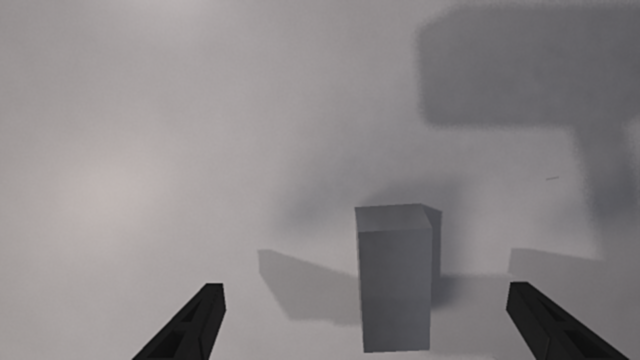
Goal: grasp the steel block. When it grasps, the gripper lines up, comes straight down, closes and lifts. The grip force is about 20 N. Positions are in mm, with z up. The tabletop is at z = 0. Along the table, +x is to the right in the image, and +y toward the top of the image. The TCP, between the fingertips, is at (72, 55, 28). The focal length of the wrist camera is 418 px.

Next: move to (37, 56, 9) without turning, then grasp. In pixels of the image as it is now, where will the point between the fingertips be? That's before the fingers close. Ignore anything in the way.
(259, 257)

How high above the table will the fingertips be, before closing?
9 mm

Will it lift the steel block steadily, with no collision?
No.

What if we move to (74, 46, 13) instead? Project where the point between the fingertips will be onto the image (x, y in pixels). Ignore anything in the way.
(364, 289)
